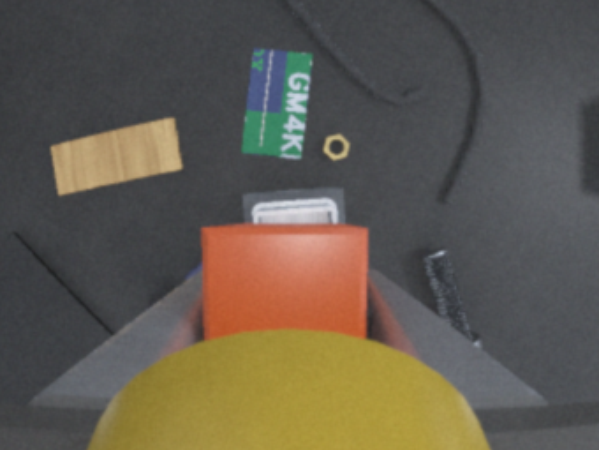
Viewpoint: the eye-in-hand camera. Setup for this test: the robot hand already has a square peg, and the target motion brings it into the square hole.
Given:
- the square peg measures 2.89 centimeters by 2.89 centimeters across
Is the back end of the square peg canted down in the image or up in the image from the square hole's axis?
Up

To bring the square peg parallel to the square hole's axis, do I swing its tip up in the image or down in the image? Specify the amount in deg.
Up, 3.8 degrees

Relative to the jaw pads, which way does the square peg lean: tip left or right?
Right

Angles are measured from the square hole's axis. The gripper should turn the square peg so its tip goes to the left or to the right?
So the tip goes to the left.

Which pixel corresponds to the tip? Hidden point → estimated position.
[293, 269]

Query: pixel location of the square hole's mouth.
[297, 250]

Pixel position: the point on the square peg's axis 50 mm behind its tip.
[288, 292]

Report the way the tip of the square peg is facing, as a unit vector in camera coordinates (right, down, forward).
[0.03, -0.17, 0.99]

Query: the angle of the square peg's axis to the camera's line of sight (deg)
5.8 degrees

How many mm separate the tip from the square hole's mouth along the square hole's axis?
Can't tell exactly from nearly end-on: about 27 to 49 mm. A look from the side would help.

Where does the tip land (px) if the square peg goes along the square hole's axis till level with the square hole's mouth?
[293, 251]

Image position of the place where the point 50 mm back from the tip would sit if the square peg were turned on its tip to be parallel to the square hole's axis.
[295, 307]
